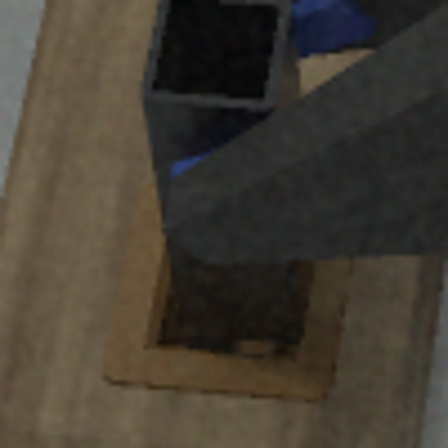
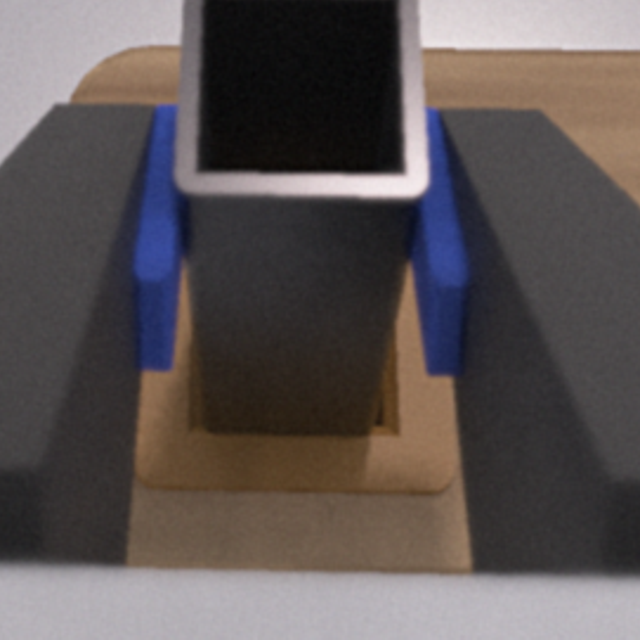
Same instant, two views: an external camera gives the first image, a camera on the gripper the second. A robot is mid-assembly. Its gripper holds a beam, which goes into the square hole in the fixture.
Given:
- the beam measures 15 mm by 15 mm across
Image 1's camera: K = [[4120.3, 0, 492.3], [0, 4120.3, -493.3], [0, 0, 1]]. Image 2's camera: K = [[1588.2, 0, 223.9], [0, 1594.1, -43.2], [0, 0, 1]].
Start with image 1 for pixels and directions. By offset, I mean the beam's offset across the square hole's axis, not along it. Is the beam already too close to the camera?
Yes
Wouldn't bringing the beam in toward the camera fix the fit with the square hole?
No
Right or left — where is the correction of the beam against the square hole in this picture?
Left
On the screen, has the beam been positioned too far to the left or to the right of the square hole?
It has been positioned too far to the right.
